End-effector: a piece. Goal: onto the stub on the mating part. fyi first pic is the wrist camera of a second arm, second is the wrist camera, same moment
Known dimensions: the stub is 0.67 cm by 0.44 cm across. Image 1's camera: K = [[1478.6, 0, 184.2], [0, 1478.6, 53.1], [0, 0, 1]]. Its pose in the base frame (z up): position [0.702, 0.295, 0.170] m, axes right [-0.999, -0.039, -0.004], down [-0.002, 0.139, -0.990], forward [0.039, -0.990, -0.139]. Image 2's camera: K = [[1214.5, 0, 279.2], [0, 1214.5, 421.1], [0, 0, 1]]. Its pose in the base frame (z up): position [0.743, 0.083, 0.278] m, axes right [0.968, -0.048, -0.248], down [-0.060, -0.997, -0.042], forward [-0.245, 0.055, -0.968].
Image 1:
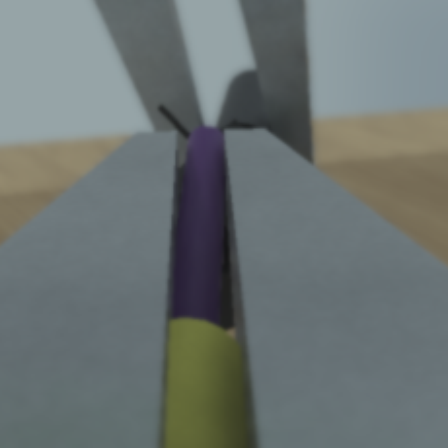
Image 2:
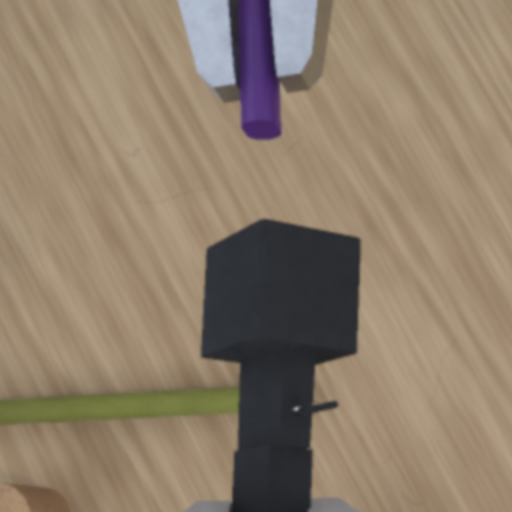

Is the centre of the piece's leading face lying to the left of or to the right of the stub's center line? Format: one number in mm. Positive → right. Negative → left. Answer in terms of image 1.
+2.5

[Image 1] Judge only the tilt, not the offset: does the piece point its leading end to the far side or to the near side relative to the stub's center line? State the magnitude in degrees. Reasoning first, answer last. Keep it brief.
Leading end at (222, 248)
50 mm back along its center line: (248, 133)
If it were straight, that would be at (226, 137)
The difference has a component of 6.4 px to the near side
At about 6.13 px/mm, that's 6.4 / 6.13 = 1.0 mm
Its back end leans asin(1.0 / 50) = 1° that way, so its leading end points to the far side
So: far side, 1 deg

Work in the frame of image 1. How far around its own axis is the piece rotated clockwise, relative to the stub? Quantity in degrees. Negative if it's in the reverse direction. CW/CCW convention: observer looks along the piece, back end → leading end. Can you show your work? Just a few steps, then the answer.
Across its leading end, its midline runs from (174, 198) to (269, 298)
Matched to the stub, that would run from (220, 181) to (223, 314)
So it's rolled about 42° clockwise
So: +42

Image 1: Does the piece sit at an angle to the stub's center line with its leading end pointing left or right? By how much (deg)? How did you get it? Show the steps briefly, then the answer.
Leading end at (222, 248)
50 mm back along its center line: (248, 133)
If it were straight, that would be at (226, 137)
The difference has a component of 21.4 px right
At about 6.36 px/mm, that's 21.4 / 6.36 = 3.4 mm
Its back end leans asin(3.4 / 50) = 4° that way, so its leading end points left
So: left, 4 deg

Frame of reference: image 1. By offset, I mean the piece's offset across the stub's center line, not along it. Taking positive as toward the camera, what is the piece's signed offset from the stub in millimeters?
-15.2 mm

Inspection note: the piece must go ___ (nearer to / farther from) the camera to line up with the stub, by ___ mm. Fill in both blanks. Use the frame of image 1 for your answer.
Nearer to, 15.2 mm

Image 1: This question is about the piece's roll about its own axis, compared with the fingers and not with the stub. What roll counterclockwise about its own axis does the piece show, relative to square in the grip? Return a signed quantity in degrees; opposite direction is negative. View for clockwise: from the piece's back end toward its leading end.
-28

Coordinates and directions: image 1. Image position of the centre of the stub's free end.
(207, 153)

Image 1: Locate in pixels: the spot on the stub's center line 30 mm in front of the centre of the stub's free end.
(212, 89)

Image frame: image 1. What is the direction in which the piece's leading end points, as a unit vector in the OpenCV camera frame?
[-0.11, 0.24, -0.97]

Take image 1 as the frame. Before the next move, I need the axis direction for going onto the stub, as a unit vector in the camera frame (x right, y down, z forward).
[-0.04, 0.22, -0.97]

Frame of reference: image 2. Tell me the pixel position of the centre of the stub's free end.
(261, 130)

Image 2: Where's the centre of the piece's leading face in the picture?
(282, 243)

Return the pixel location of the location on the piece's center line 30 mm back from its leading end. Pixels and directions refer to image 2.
(272, 464)

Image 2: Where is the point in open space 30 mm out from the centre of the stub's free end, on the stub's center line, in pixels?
(267, 369)

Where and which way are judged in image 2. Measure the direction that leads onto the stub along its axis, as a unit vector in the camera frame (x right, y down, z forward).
[-0.03, -0.99, 0.14]

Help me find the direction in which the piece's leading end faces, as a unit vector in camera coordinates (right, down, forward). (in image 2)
[0.04, -0.99, 0.13]

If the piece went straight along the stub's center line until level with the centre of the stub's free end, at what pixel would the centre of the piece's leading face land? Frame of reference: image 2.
(280, 171)

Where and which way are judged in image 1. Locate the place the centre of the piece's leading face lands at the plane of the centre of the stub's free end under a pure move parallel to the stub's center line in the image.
(221, 278)

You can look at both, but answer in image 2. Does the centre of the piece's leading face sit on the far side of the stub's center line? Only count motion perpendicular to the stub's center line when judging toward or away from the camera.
yes

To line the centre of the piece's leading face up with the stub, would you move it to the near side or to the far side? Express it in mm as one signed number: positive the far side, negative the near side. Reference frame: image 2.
-15.3
